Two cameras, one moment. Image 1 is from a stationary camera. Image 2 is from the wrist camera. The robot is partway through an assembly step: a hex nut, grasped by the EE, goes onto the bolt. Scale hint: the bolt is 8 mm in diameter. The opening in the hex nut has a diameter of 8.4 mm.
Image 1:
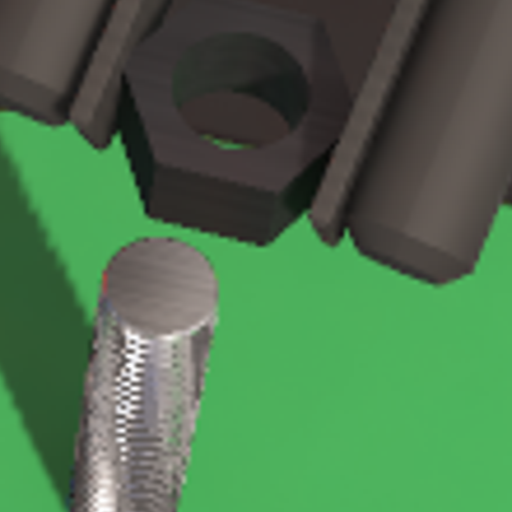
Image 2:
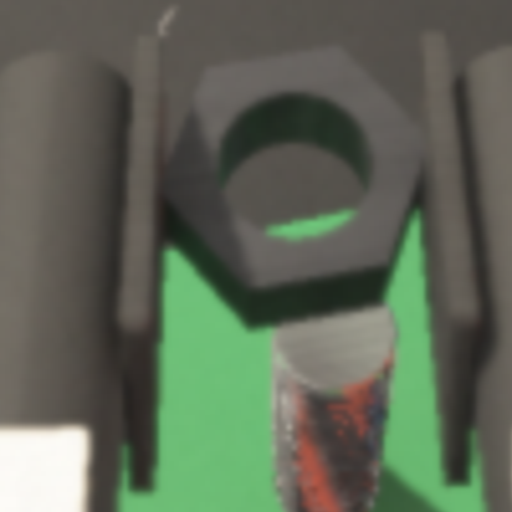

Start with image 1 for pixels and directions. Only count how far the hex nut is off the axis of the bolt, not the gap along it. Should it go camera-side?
No.
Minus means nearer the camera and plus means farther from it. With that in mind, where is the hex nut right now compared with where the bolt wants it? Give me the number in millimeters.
-0.7 mm
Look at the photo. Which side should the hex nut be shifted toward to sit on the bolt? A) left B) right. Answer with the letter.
A
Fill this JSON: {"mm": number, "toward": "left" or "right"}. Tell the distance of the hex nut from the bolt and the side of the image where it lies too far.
{"mm": 2.7, "toward": "right"}
